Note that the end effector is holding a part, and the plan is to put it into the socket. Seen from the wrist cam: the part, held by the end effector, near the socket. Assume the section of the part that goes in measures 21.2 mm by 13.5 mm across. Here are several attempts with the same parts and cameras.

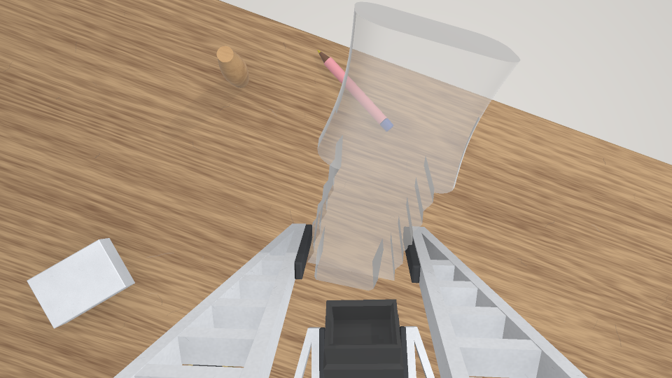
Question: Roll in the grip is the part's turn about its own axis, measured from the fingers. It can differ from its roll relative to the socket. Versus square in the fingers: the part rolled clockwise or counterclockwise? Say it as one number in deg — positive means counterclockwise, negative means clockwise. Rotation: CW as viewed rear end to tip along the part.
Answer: 0.8

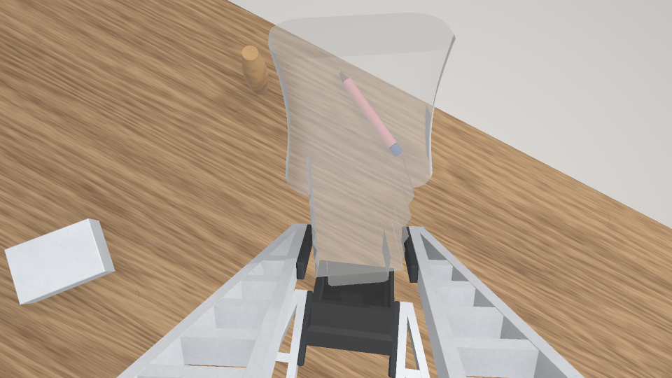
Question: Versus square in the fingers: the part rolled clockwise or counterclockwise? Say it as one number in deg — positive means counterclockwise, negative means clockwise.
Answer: 7.6

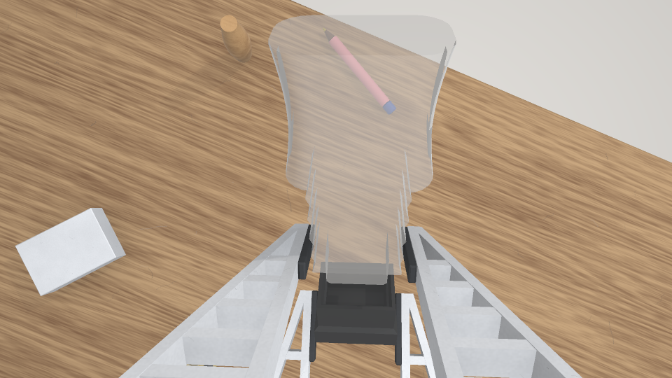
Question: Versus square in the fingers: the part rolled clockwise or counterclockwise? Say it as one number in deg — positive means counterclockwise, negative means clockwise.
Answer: 0.0

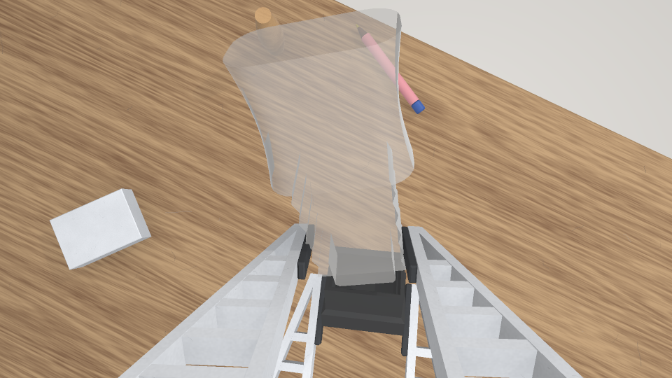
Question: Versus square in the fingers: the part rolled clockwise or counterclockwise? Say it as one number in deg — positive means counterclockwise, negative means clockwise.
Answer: 0.0

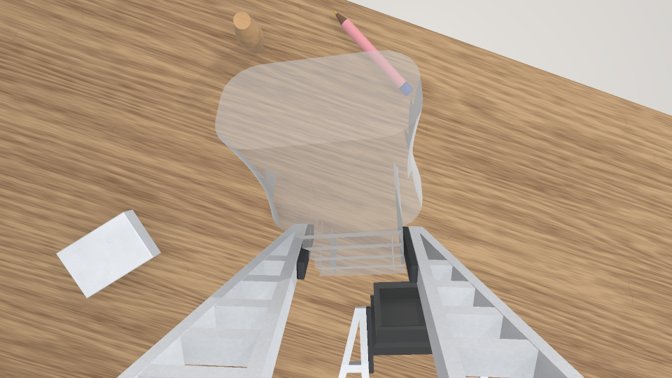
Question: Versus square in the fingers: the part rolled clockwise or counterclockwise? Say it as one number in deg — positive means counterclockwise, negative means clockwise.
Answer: 1.2

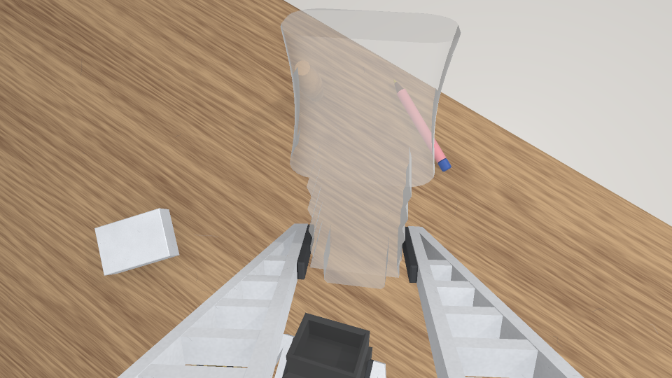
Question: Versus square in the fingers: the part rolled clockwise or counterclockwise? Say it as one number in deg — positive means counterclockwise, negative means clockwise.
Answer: -5.1

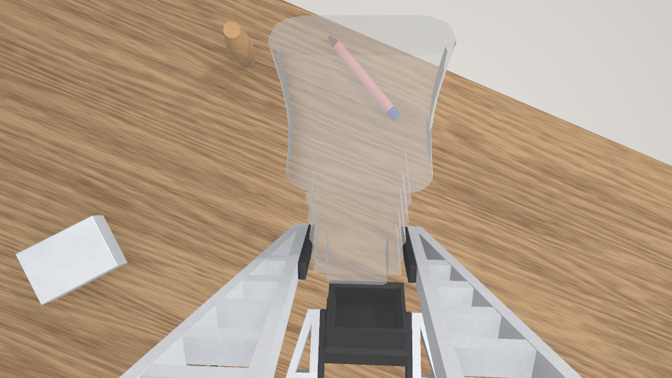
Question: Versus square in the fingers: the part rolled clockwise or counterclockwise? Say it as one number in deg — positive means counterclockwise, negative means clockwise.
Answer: 0.0

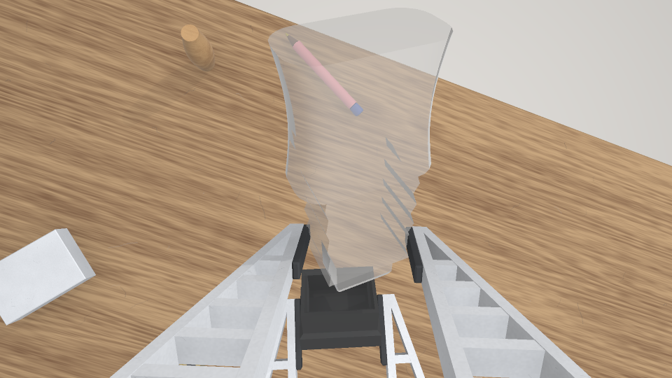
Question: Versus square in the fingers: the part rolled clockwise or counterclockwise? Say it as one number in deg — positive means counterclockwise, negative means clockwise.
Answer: 26.0
